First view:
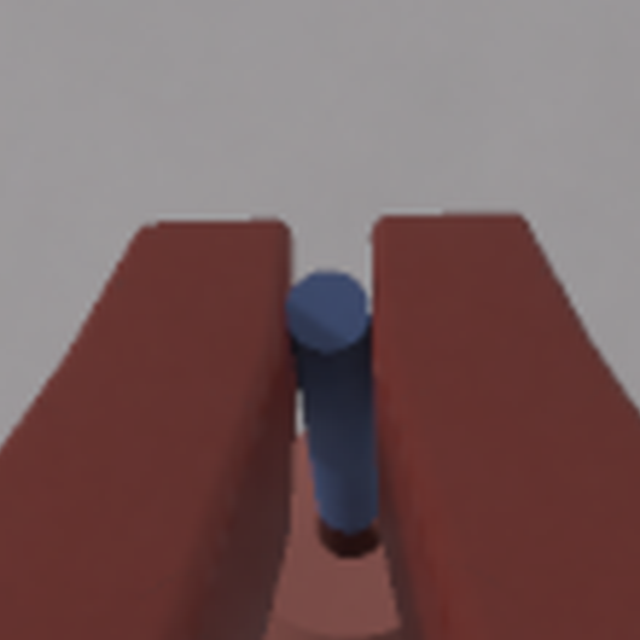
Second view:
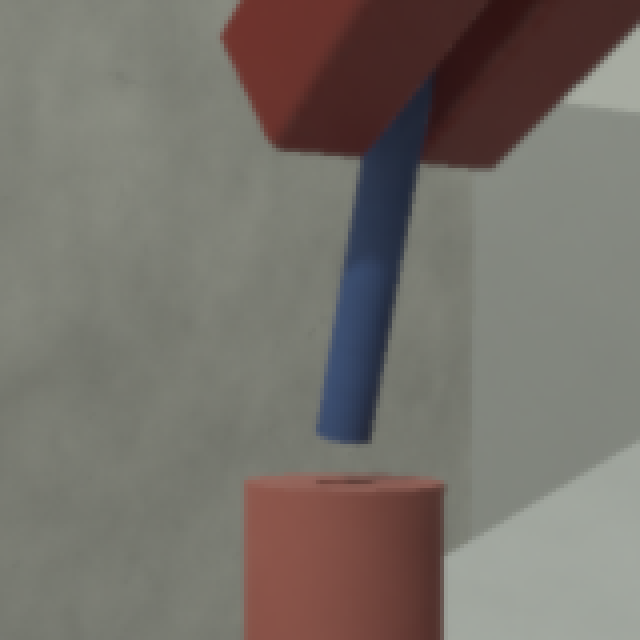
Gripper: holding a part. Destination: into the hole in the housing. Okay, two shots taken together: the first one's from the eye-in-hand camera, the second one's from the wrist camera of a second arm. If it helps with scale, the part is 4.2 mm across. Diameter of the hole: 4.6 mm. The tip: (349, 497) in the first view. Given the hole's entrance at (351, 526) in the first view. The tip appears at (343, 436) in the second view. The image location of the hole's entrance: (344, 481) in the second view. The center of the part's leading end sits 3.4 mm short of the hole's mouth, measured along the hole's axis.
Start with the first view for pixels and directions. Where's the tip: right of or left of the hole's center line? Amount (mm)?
0.0 mm

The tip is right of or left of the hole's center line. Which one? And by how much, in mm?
0.0 mm

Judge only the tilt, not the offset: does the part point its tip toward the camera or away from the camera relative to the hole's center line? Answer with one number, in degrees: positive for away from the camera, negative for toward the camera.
14.4

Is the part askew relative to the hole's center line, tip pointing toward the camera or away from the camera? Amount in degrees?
14.4 degrees away
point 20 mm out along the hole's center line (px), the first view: (341, 354)
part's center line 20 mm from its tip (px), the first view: (338, 403)
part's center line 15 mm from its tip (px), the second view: (377, 237)
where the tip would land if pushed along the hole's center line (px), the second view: (343, 481)
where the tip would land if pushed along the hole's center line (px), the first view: (351, 524)

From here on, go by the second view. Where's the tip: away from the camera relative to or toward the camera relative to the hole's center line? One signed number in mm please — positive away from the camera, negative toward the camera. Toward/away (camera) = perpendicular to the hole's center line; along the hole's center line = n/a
0.1

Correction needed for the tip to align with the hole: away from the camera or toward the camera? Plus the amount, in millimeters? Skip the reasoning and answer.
0.1 mm toward
